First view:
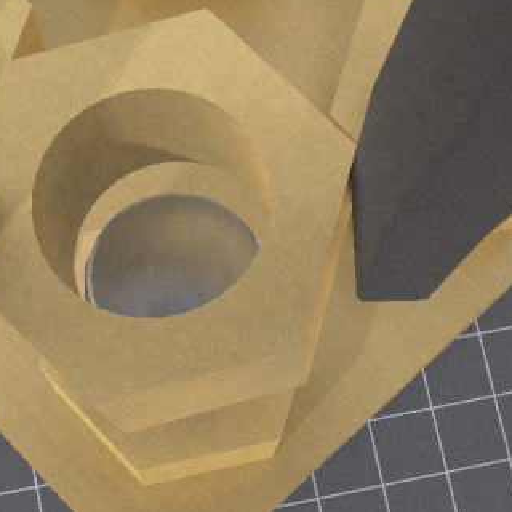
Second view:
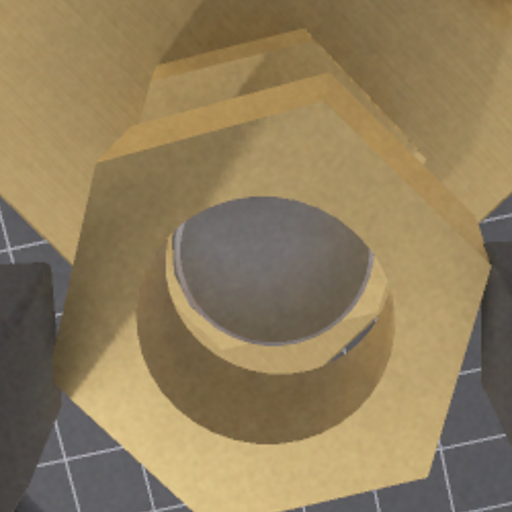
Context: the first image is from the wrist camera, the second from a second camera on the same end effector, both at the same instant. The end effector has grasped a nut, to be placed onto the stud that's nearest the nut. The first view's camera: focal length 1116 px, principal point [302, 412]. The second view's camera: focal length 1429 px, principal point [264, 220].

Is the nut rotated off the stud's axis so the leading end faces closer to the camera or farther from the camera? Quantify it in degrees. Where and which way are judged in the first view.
1 deg farther
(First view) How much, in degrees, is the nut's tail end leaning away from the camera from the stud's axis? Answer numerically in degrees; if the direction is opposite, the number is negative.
-1
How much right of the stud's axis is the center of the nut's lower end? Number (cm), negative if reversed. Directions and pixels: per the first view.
0.00
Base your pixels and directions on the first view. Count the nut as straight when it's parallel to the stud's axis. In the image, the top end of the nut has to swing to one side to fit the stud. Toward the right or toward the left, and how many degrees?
Toward the right, 6°
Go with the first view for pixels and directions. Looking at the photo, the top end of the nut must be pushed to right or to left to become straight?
right
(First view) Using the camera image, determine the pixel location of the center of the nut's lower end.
[176, 259]
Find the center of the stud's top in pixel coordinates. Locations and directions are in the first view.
[177, 276]
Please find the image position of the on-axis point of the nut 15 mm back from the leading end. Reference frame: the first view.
[158, 218]
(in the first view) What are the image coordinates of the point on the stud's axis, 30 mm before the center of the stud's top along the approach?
[170, 187]
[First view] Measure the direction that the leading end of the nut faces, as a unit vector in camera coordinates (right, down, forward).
[0.02, 0.16, 0.99]
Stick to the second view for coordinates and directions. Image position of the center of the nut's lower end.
[277, 266]
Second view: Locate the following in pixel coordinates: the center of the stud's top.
[275, 251]
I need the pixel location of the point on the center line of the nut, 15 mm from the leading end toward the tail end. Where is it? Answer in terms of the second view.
[268, 306]
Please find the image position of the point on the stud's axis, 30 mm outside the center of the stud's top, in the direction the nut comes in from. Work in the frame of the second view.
[287, 326]
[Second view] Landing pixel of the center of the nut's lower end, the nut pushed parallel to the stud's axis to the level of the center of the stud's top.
[275, 251]
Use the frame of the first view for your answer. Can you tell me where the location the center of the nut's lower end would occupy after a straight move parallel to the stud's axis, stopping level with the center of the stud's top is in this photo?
[177, 276]
